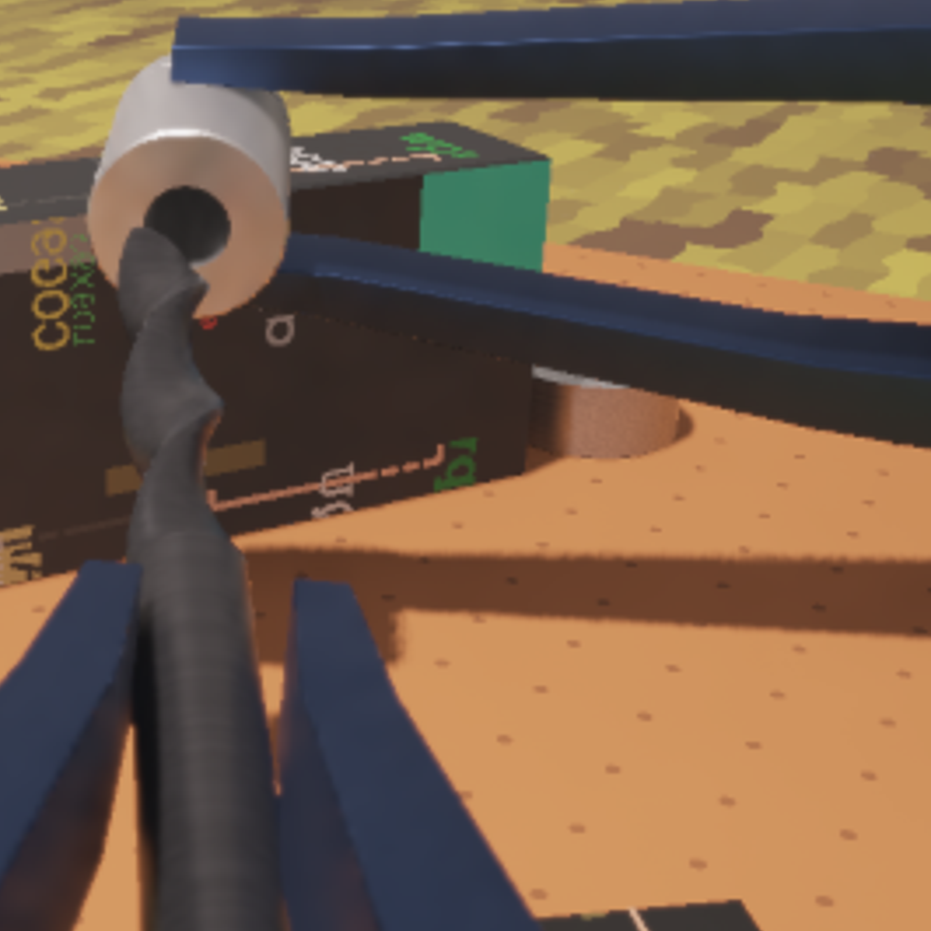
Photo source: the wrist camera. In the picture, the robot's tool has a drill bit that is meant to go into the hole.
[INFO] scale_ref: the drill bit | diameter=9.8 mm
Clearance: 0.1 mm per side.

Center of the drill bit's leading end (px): [161, 259]
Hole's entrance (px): [186, 227]
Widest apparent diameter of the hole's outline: 88 px
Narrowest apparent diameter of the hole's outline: 81 px
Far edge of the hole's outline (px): [179, 267]
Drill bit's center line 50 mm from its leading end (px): [183, 521]
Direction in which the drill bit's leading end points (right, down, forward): [-0.08, -0.54, 0.84]
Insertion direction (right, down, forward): [0.03, -0.49, 0.87]
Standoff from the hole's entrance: 12 mm
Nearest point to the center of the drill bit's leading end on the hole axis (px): [179, 268]
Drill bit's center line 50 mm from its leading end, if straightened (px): [114, 493]
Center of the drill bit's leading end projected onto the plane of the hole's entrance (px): [169, 219]
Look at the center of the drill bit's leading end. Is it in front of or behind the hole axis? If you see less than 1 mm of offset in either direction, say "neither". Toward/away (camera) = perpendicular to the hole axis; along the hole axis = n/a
neither
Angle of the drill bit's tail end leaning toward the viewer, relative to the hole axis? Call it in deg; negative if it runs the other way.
-2.0
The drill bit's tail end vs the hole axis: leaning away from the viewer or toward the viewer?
Away
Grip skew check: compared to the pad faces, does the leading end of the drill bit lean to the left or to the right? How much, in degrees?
Left, 6.8°
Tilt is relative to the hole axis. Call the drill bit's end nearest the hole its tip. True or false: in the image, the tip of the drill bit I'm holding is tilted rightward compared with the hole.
False
